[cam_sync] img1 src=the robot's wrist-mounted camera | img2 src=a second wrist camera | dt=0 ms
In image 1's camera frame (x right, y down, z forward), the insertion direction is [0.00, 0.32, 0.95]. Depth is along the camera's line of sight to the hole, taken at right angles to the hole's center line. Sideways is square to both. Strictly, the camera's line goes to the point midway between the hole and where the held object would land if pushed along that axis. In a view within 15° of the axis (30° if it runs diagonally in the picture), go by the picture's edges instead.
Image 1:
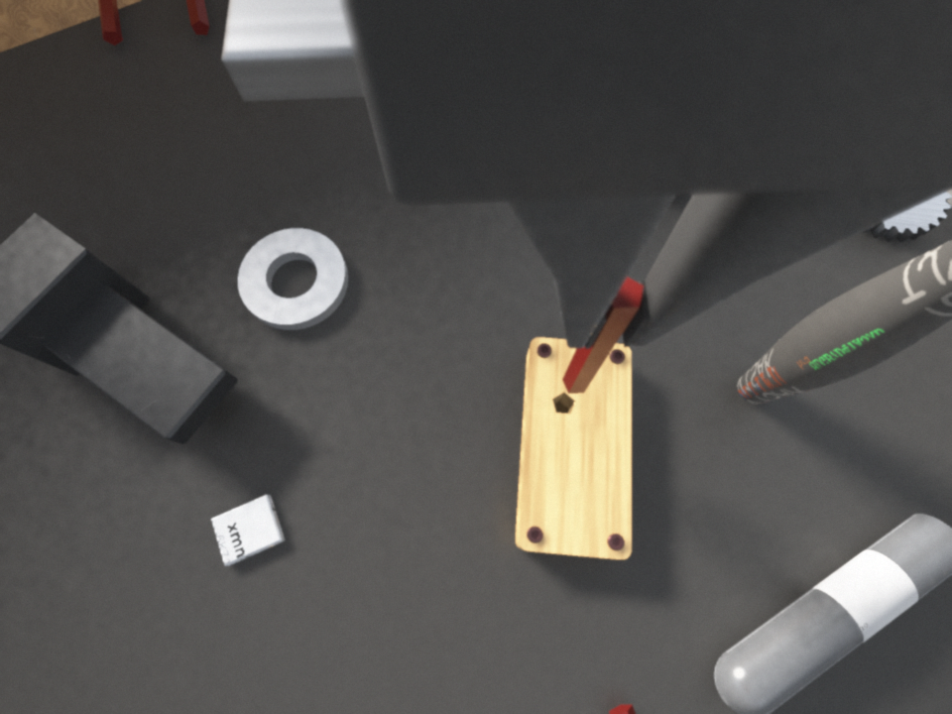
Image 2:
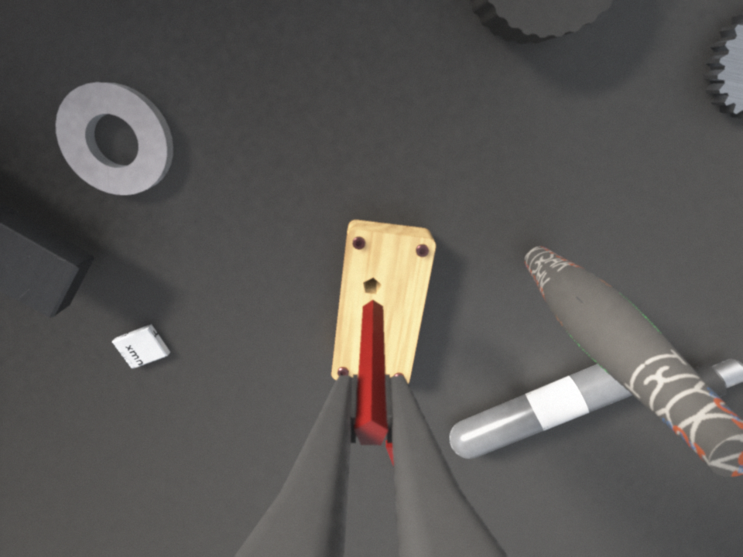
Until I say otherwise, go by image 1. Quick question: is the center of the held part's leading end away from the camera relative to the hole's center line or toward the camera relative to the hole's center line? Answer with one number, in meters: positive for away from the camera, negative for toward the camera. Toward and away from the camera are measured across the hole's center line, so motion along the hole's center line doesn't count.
+0.0010

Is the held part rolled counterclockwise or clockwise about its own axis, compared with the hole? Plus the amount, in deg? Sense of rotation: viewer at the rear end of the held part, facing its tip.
Counterclockwise, 7°

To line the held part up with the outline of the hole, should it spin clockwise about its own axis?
Yes
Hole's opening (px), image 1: (563, 403)
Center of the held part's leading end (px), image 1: (575, 383)
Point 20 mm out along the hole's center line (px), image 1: (572, 389)
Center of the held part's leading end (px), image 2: (373, 309)
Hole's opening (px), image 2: (372, 286)
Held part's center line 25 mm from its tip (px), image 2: (372, 341)
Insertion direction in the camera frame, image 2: [-0.01, -0.39, 0.92]
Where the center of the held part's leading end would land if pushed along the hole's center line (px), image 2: (372, 284)
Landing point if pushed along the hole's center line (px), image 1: (564, 401)
